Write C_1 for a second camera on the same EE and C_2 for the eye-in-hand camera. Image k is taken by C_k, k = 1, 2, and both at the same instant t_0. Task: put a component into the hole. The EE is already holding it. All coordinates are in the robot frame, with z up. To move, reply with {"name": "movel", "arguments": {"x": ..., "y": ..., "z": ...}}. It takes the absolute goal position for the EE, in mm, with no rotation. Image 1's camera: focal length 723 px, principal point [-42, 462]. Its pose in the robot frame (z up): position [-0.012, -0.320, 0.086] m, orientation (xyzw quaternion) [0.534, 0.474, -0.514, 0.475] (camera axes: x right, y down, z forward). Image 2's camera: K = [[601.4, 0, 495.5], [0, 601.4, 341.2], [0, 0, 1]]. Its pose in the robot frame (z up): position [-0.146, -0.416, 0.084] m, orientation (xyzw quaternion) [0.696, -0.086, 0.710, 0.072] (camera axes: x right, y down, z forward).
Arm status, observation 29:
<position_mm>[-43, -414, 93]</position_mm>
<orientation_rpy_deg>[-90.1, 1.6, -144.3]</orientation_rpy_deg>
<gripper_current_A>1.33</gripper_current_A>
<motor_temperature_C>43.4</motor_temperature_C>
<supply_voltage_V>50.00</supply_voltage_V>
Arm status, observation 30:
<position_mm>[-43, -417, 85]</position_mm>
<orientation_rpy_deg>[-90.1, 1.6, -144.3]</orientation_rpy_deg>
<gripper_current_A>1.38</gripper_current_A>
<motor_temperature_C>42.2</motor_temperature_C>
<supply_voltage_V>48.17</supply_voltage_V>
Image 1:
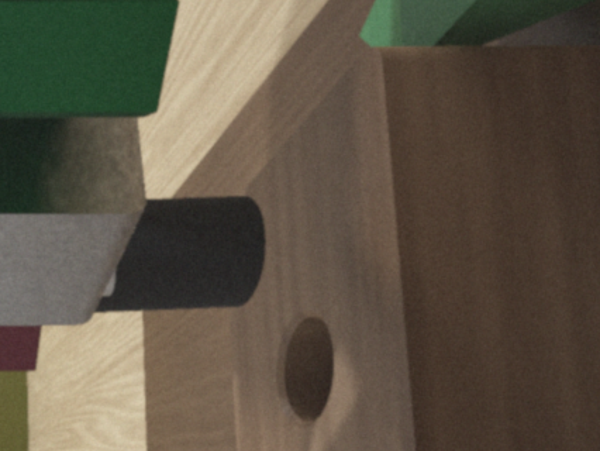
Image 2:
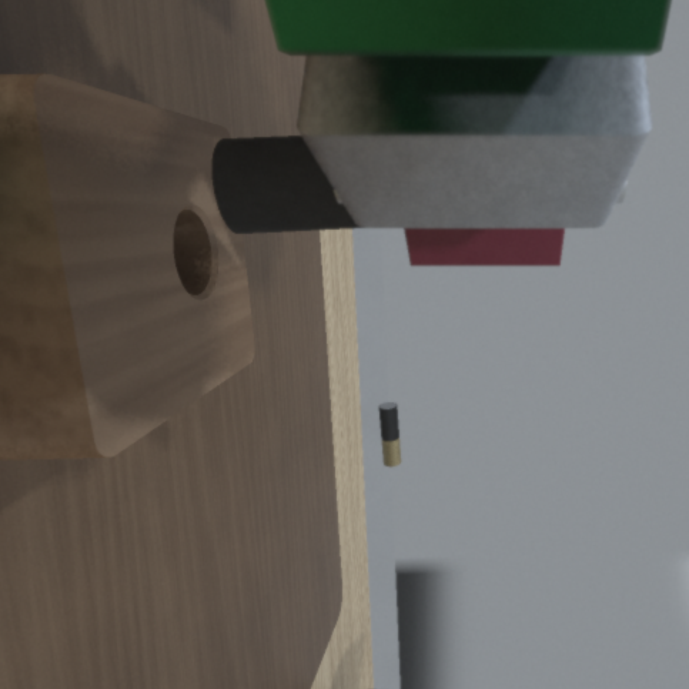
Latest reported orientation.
[-90.1, 1.6, -144.3]
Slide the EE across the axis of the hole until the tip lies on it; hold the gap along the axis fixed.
{"name": "movel", "arguments": {"x": -29, "y": -428, "z": 85}}
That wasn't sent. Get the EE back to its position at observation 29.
{"name": "movel", "arguments": {"x": -43, "y": -414, "z": 93}}
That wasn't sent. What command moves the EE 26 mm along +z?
{"name": "movel", "arguments": {"x": -43, "y": -417, "z": 111}}
